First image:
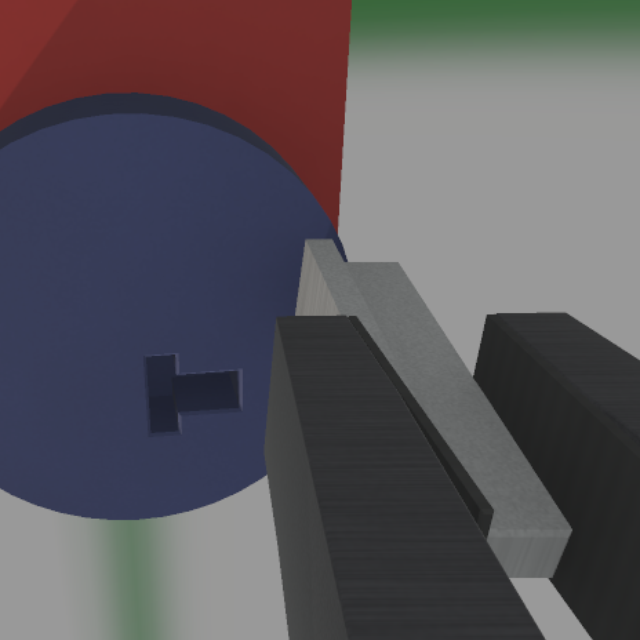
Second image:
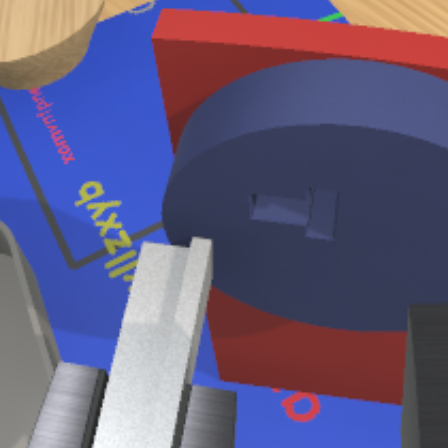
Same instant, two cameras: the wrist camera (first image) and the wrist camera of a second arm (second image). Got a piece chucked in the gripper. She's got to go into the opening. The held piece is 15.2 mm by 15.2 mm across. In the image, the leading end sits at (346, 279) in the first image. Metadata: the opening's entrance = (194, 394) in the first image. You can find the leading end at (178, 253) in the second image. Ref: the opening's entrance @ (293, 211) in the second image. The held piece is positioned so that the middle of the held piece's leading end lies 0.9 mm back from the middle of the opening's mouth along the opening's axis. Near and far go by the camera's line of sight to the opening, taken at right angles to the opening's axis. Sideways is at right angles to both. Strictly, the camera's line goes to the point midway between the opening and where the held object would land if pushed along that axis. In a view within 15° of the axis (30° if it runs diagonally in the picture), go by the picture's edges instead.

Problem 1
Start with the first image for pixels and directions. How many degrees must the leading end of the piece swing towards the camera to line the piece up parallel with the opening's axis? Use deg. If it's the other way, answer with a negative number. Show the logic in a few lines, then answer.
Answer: If it were straight, the piece would be seen about 29° from end-on
It's seen about 32° from end-on
Its tail end leans 32 - 29 = 3° away from the camera, so its leading end points towards the camera
=> -3
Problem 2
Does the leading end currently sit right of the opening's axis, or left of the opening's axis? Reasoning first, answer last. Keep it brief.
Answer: Leading end at (346, 279), opening at (194, 394)
Gap along the axis ≈ 0.9 mm
Pushed straight in, it lands at (344, 277)
Its miss has a component of 183.1 px right
Scale that way ≈ 5.96 px/mm
Offset = 183.1 / 5.96 = 30.7 mm
=> right
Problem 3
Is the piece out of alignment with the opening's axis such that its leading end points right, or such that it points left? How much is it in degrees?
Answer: 3 deg right
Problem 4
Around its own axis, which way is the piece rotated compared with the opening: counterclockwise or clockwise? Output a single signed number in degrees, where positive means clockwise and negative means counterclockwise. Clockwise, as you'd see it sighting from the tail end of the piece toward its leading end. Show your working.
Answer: Across its leading end, its midline runs from (302, 279) to (390, 279)
Matched to the opening, that would run from (302, 282) to (390, 276)
So it's rolled about 4° clockwise
=> 4
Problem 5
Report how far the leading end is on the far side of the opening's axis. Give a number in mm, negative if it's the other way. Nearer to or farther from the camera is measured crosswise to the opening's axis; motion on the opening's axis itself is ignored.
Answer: -10.7
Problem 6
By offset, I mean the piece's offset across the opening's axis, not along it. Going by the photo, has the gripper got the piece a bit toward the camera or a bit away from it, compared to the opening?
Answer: A bit toward the camera, 10.7 mm.
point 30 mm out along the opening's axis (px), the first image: (217, 503)
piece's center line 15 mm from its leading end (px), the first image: (370, 327)
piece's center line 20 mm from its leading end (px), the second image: (160, 332)
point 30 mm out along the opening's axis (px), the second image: (269, 352)
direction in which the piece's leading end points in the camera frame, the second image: [0.12, -0.86, 0.49]
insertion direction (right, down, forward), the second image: [0.15, -0.89, 0.42]
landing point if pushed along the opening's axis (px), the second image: (179, 250)
